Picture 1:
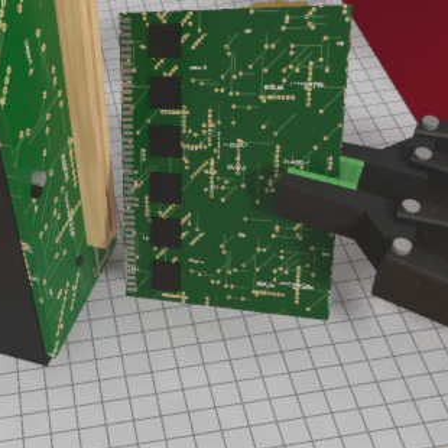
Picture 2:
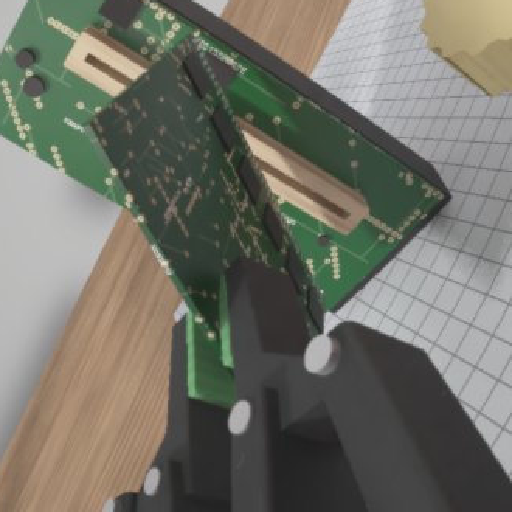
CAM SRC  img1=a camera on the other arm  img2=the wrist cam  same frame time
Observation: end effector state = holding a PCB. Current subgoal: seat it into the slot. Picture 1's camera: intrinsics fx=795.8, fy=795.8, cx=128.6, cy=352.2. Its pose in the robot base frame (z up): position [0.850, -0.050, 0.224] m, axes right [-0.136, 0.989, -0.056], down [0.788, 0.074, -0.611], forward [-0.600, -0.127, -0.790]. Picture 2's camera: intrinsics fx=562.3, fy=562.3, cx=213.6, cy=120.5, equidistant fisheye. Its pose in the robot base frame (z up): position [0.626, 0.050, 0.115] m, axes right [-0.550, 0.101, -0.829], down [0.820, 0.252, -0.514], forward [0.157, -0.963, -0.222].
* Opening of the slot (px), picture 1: [100, 124]
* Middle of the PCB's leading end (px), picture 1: [123, 163]
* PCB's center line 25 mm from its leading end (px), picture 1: [198, 166]
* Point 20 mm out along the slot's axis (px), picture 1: [162, 136]
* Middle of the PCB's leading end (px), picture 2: [263, 180]
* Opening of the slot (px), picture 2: [226, 142]
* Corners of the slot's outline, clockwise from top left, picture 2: [92, 54], [348, 212], [342, 218], [86, 62]
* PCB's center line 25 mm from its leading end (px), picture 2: [252, 227]
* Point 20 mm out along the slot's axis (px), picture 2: [226, 181]
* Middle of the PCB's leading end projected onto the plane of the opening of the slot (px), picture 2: [262, 167]
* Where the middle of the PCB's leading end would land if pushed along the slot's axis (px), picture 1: [103, 159]
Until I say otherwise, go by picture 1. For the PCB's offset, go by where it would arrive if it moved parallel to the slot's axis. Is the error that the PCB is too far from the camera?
Yes
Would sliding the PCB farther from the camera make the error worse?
Yes
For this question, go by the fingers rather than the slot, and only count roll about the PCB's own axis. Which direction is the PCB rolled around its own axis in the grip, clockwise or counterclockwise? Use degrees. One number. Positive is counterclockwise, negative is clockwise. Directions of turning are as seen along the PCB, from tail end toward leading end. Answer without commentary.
-29
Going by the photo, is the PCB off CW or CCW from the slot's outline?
It's off 29° CW.
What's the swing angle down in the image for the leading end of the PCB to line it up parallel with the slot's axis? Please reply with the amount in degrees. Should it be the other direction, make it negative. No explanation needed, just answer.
-8
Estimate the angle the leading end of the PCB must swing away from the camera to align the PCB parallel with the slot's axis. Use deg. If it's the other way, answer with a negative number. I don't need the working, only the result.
-7
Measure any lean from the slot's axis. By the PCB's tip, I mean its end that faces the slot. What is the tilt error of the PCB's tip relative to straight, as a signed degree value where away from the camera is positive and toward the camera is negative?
+7°
